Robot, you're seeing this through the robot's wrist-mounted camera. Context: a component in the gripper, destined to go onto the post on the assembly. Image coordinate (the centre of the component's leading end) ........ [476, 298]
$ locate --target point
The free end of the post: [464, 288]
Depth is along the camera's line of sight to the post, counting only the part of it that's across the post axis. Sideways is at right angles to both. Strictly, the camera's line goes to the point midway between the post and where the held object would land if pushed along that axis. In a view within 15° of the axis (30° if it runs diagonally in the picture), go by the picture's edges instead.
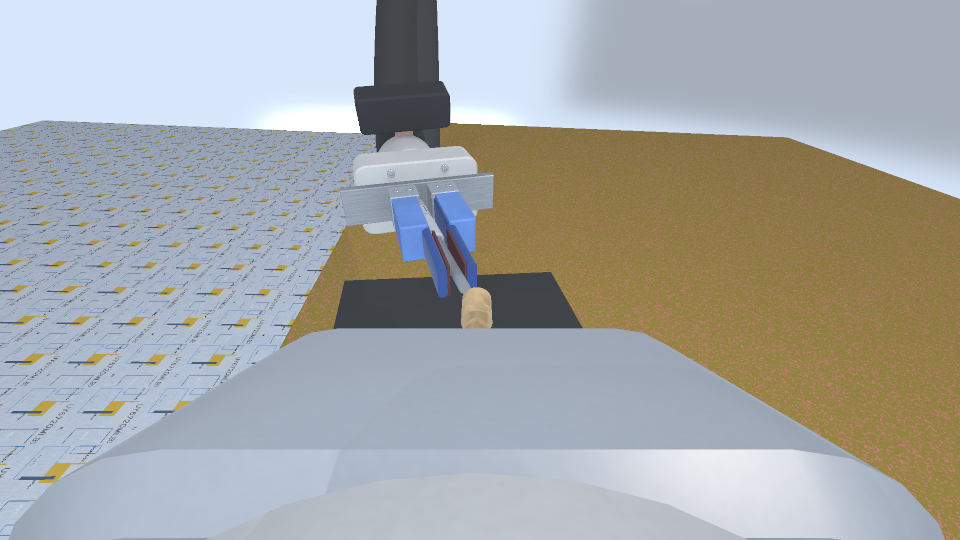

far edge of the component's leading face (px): [481, 308]
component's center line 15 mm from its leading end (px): [476, 322]
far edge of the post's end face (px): [467, 292]
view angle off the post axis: 39.8°
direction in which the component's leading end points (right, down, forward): [0.00, -0.57, 0.82]
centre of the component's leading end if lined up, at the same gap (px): [471, 300]
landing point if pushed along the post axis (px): [469, 287]
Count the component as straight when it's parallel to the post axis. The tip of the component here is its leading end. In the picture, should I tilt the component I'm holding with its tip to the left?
Yes
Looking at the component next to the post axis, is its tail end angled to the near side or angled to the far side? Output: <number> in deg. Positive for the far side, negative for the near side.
-8.2
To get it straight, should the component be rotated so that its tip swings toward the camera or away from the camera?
Toward the camera
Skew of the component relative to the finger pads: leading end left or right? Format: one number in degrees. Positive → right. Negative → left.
0.0
